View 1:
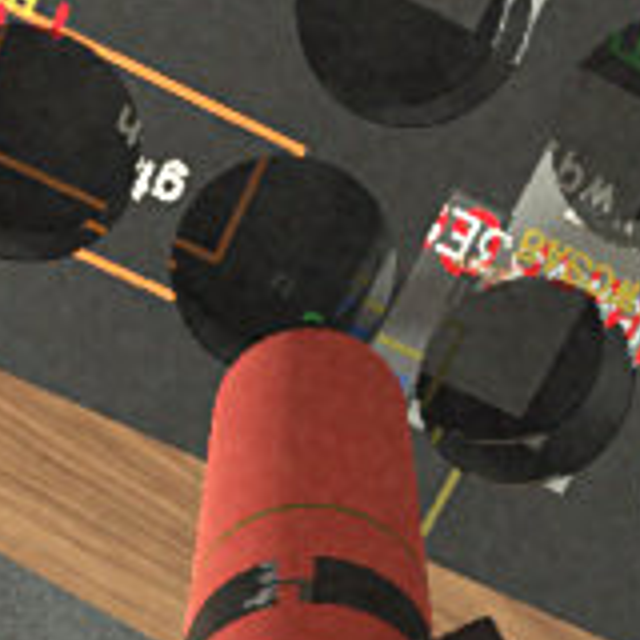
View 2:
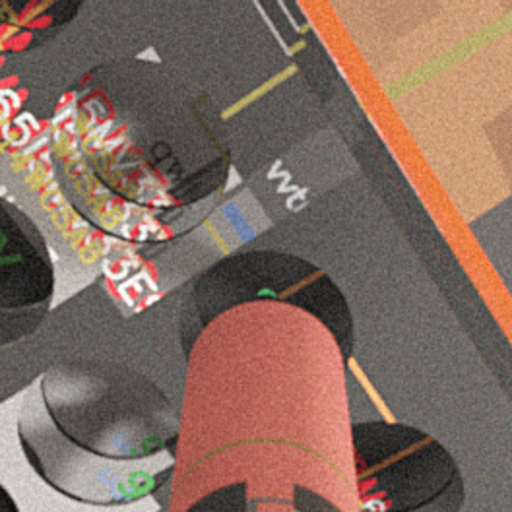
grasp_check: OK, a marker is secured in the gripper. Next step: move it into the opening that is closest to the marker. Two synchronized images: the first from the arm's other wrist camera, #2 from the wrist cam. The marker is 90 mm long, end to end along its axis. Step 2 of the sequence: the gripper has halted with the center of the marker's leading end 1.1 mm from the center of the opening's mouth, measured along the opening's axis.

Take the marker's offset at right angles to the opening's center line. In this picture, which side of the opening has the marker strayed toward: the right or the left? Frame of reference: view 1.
It has strayed toward the right.
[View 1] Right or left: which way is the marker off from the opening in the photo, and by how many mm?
Right, 2.8 mm
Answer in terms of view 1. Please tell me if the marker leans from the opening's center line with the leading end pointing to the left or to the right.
right
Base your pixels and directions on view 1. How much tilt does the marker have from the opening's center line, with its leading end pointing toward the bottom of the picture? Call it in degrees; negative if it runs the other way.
-4
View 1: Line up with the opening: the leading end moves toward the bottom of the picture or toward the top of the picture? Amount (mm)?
up, 5.1 mm
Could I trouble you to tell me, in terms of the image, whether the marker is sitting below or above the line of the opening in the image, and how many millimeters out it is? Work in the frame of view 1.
Below, 5.1 mm
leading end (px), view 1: (311, 321)
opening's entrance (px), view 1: (283, 269)
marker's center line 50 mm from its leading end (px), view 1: (310, 539)
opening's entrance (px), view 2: (266, 334)
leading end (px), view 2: (266, 295)
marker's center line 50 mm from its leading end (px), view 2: (264, 467)
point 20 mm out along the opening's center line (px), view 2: (250, 399)
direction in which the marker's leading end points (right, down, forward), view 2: [0.02, -0.48, 0.88]
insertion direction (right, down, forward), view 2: [0.12, -0.51, 0.86]
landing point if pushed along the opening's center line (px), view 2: (266, 292)
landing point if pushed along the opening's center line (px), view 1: (311, 318)
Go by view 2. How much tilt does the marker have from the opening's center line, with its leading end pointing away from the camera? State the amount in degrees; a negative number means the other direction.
3
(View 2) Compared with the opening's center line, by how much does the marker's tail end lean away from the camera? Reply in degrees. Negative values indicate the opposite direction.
-3
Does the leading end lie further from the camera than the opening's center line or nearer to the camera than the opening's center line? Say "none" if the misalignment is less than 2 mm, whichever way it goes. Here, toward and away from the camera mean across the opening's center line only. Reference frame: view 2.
nearer
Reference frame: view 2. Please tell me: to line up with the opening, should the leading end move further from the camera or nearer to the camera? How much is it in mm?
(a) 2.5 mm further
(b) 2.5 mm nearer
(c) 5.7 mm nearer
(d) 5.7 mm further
d
